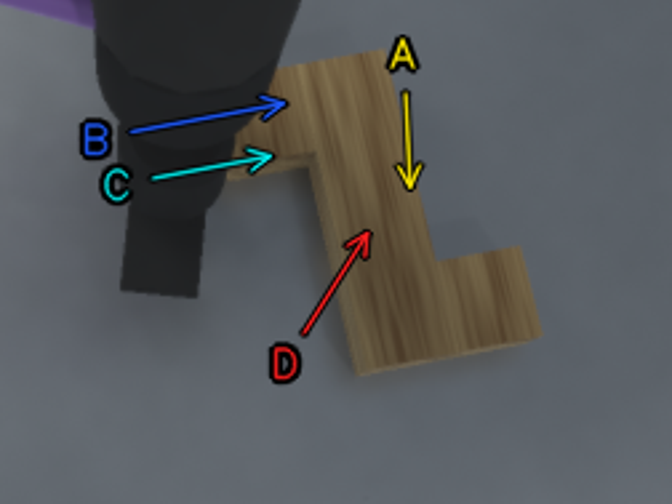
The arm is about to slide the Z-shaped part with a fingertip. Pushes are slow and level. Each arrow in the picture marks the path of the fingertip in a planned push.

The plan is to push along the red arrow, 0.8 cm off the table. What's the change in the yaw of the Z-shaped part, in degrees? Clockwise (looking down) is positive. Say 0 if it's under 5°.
-12
